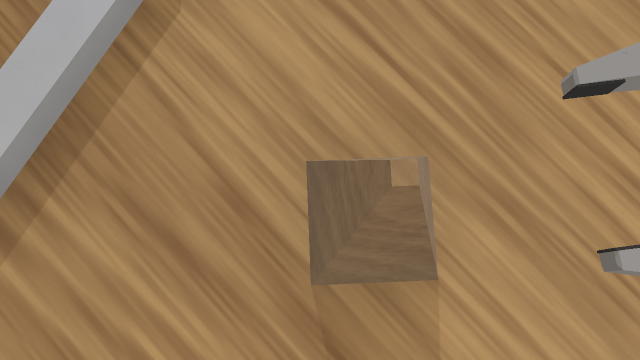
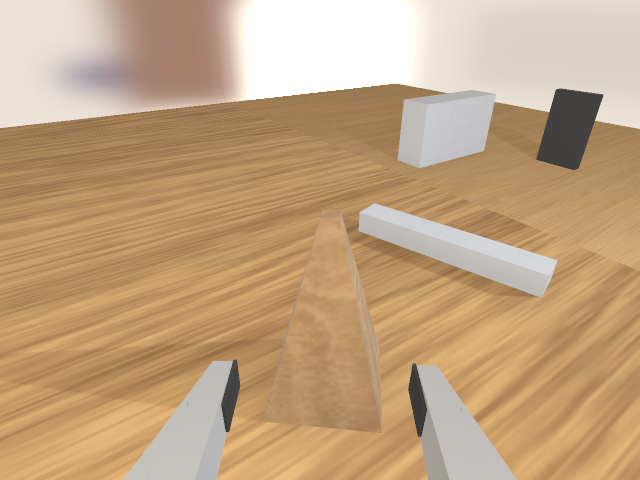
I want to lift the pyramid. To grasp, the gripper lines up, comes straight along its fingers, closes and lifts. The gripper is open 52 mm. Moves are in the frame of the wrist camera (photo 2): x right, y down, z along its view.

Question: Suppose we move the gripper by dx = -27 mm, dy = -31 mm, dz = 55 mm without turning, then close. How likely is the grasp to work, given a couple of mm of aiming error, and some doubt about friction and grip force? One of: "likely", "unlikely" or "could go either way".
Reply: unlikely

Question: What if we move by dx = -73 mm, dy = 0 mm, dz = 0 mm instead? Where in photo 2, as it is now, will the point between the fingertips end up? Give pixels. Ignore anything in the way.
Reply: [82, 374]

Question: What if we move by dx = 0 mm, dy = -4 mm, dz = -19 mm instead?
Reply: [325, 385]

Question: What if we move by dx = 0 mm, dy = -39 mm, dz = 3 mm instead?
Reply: [324, 246]

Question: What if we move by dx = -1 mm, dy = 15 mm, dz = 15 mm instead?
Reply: [320, 402]
